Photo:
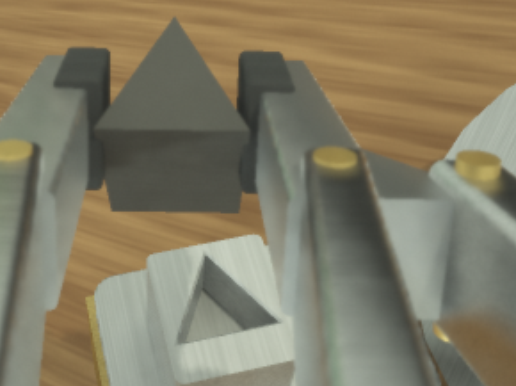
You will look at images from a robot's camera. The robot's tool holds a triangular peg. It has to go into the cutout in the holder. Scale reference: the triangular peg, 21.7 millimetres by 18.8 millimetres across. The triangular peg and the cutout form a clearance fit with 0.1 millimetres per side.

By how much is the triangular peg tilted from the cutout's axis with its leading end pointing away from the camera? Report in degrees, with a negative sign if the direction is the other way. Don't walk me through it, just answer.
12
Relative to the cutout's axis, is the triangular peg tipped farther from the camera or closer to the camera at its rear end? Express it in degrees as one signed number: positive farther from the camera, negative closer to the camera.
-12
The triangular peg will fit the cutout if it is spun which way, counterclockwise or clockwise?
counterclockwise
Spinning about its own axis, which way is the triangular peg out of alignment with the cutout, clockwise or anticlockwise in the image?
It's out clockwise.
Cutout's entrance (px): [220, 304]
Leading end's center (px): [175, 178]
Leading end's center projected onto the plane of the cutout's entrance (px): [171, 303]
